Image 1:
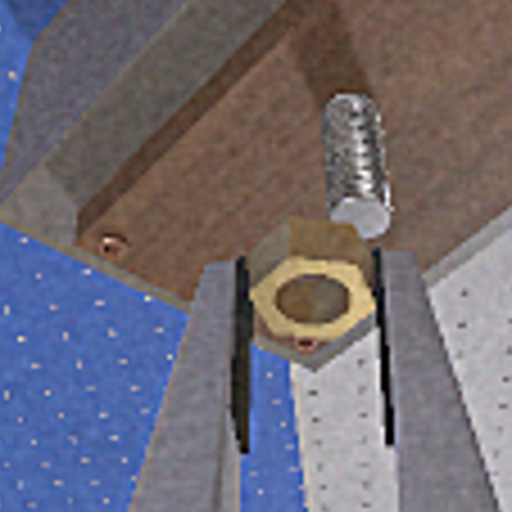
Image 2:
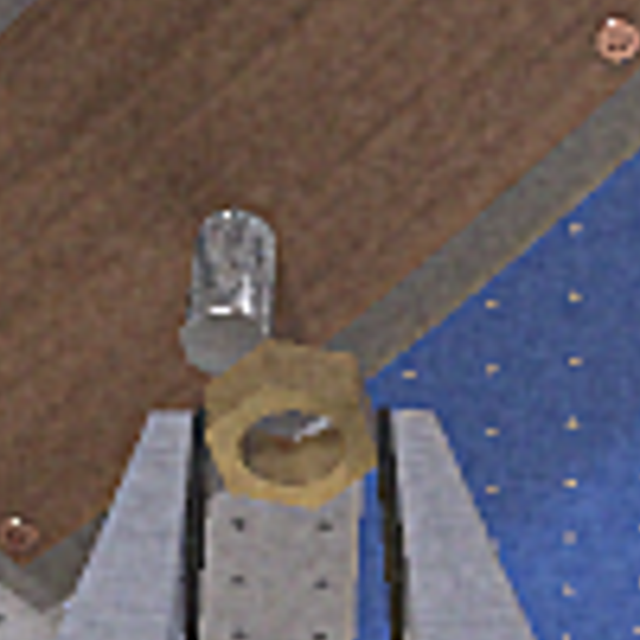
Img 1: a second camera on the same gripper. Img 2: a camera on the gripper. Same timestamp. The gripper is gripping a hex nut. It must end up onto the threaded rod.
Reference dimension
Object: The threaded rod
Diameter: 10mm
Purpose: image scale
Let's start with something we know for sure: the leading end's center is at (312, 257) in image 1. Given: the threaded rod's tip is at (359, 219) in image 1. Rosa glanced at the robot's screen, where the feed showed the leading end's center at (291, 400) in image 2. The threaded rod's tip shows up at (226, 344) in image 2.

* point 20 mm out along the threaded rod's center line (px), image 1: (369, 322)
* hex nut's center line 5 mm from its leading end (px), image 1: (312, 282)
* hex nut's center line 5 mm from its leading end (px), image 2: (292, 428)
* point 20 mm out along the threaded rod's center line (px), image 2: (215, 447)
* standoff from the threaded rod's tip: 9 mm
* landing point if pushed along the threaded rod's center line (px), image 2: (293, 358)
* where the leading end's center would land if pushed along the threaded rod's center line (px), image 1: (310, 215)
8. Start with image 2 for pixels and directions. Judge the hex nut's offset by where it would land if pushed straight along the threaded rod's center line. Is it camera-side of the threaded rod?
No.
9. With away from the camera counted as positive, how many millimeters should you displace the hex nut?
-1 mm
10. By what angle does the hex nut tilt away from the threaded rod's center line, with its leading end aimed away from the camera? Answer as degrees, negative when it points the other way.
-3
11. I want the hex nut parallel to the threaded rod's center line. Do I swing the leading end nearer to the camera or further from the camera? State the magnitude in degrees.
further, 3°
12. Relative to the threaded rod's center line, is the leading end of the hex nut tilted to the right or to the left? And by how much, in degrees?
left, 1°
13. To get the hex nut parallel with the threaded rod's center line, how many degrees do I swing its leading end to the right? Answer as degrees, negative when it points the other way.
1
